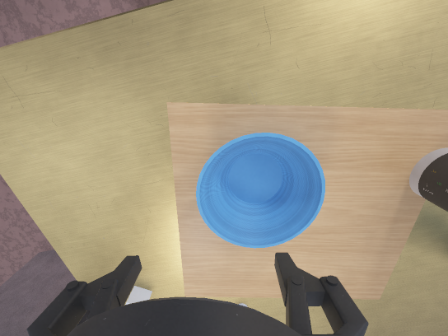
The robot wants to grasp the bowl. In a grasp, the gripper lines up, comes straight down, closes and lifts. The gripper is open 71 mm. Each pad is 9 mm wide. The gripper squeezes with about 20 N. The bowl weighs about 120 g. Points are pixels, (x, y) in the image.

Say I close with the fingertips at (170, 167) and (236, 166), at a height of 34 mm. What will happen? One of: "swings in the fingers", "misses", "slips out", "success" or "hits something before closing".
swings in the fingers
